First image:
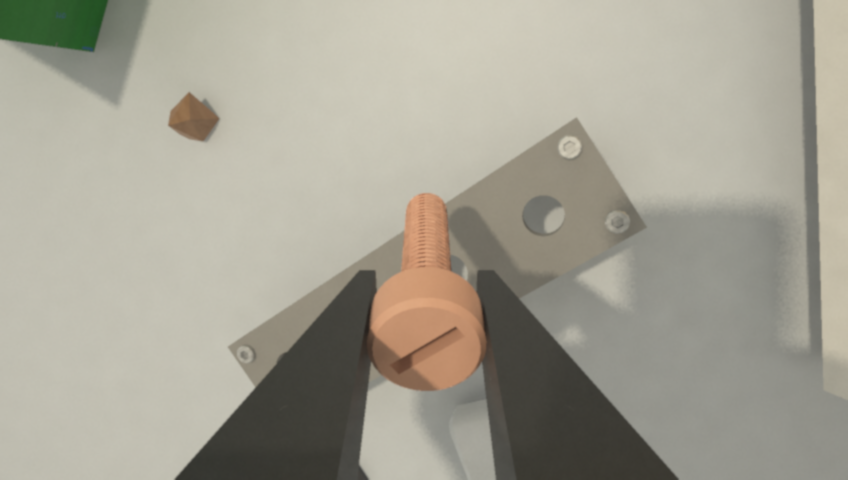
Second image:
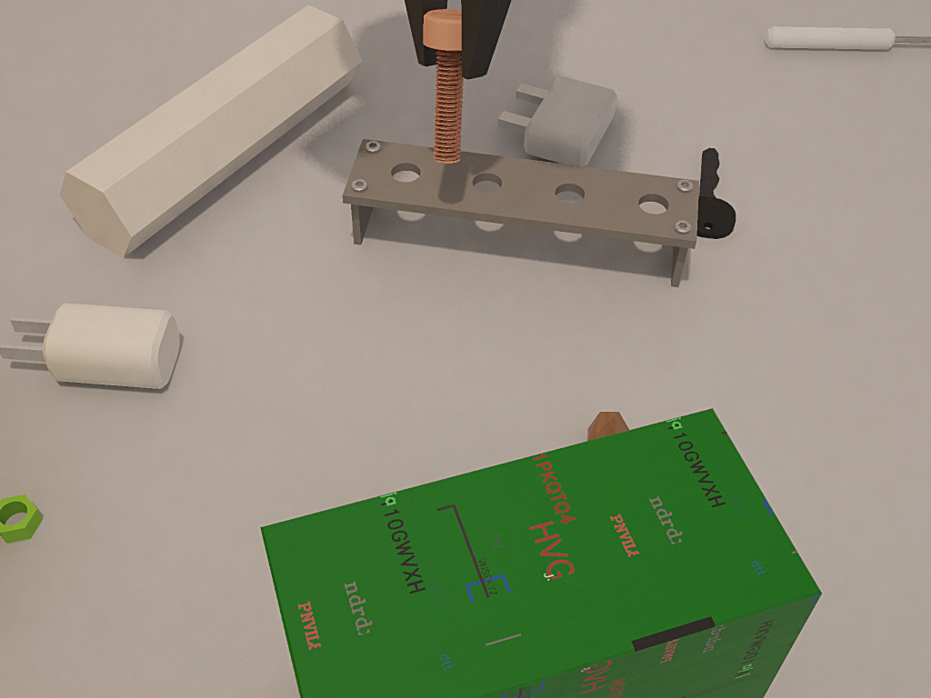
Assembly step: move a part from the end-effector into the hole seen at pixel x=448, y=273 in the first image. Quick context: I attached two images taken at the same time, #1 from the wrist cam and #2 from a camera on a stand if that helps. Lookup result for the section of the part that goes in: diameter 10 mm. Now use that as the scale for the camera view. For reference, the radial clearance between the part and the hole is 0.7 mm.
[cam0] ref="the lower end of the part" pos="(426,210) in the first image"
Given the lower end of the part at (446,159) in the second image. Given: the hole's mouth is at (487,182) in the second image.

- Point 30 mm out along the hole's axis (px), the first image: (422,307)
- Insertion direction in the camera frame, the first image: [0.24, -0.22, 0.95]
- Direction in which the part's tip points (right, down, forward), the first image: [0.00, -0.48, 0.88]
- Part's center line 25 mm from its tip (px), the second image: (449,90)
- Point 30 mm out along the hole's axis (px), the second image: (490,120)
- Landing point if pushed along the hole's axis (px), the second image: (446,211)
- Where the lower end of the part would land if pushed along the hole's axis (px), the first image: (448,196)
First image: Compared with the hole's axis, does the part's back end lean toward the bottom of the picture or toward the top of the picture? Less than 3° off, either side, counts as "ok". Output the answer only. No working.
Down
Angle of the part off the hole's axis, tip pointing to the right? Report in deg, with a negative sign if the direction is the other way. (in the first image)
-14
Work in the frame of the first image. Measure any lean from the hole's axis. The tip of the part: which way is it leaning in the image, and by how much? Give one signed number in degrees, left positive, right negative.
14°
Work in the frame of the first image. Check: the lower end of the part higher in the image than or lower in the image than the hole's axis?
Higher
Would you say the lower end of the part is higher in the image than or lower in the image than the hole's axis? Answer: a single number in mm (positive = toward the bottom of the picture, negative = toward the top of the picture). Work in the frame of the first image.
-22.8
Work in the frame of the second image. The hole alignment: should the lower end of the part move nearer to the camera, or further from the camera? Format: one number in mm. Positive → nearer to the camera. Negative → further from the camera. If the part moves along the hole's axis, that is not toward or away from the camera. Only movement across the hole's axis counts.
-16.8
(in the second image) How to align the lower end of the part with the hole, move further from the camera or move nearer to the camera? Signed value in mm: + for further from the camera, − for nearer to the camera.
16.8
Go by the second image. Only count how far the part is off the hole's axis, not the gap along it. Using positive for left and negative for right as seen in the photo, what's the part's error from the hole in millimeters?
+15.3 mm
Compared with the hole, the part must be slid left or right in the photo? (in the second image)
Right
